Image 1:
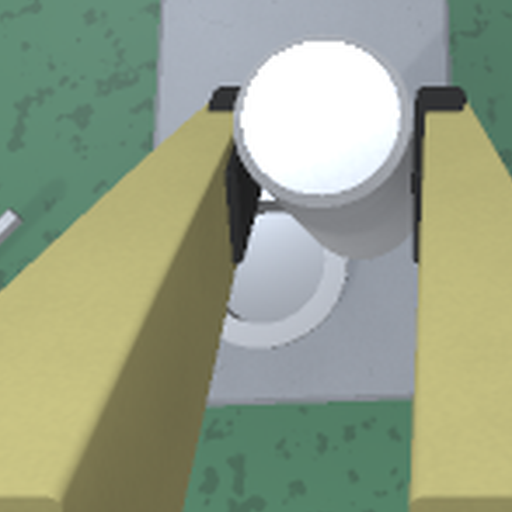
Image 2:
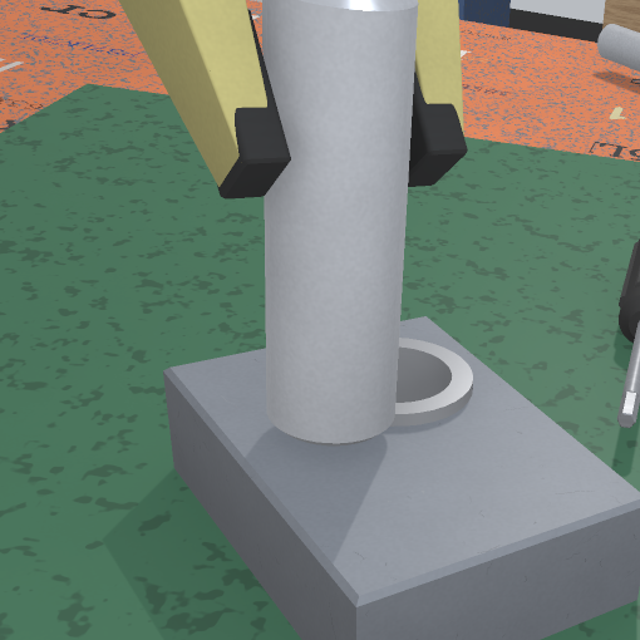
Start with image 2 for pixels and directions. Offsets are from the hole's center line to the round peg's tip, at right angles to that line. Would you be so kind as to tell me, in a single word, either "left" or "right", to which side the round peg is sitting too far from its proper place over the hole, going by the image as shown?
left
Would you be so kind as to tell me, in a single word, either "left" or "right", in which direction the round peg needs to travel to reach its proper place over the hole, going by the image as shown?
right
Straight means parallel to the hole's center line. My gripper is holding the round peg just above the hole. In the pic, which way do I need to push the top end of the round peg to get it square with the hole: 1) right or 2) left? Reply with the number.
2
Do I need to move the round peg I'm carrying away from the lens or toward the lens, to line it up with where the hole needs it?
I need to move it away from the lens.
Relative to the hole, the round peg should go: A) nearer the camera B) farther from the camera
B
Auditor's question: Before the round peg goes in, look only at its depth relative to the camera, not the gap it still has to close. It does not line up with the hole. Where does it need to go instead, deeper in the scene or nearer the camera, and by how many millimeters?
Deeper in the scene, 17.4 mm
